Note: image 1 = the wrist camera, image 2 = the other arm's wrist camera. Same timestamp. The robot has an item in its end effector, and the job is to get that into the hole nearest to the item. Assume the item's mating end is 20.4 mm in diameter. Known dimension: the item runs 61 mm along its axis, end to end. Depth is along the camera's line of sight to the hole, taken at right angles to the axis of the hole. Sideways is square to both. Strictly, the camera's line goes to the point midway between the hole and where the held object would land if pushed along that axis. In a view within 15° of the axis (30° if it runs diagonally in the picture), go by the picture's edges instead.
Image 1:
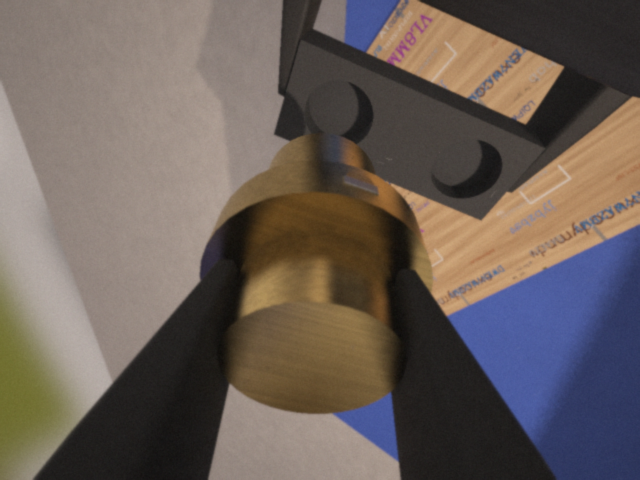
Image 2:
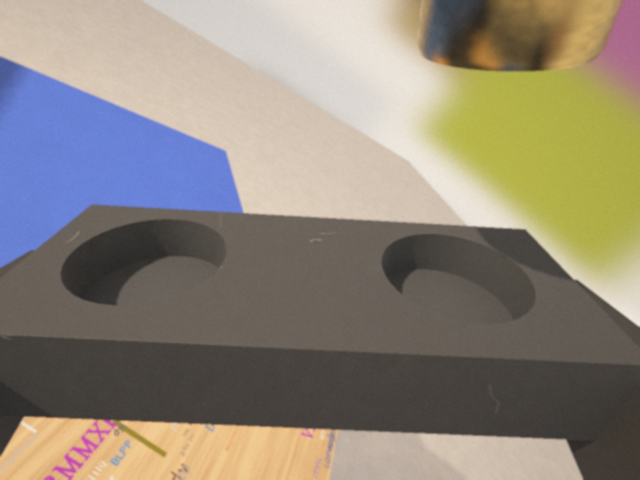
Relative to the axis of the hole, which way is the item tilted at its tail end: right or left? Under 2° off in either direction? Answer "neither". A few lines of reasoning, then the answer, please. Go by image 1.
Leading end at [322, 171]
50 mm back along its center line: [314, 307]
If it were straight, that would be at [273, 315]
The difference has a component of 35.3 px right
At about 5.76 px/mm, that's 35.3 / 5.76 = 6.1 mm
Its tail end leans asin(6.1 / 50) = 7° that way, so its leading end points left
Answer: Right
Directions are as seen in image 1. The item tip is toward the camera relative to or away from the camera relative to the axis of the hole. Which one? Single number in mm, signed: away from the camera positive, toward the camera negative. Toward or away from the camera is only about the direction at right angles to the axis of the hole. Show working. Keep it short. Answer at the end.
Image 1: leading end at [322, 171], hole at [338, 116]
Image 2: leading end at [502, 51], hole at [454, 271]
Let g be the gap along the axis, d the offset away from image 1's camera, and s the offset to the right in image 1
s ≈ 0.9 mm
In image 1 it looks 15.2 mm out along the axis: 0.4 g + 0.92 d - 0.01 s = 15.2
In image 2 it looks 27.3 mm out along the axis: 0.85 g + 0.47 d - 0.26 s = 27.3
Solving: g = 30.6 mm, d = 3.2 mm
Answer: 3.2
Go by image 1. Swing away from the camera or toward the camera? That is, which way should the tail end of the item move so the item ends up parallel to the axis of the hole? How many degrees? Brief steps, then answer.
Leading end at [322, 171]
50 mm back along its center line: [314, 307]
If it were straight, that would be at [273, 315]
The difference has a component of 18.2 px toward the camera
At about 3.48 px/mm, that's 18.2 / 3.48 = 5.2 mm
Its tail end leans asin(5.2 / 50) = 6° that way, so its leading end points away from the camera
Answer: Away, 6°
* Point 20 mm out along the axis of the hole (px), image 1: [328, 143]
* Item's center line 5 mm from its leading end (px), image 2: [513, 2]
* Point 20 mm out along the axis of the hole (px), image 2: [493, 146]
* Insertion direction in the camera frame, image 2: [-0.06, 0.85, 0.52]
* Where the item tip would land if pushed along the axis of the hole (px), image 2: [442, 259]
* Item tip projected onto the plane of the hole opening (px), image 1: [337, 125]
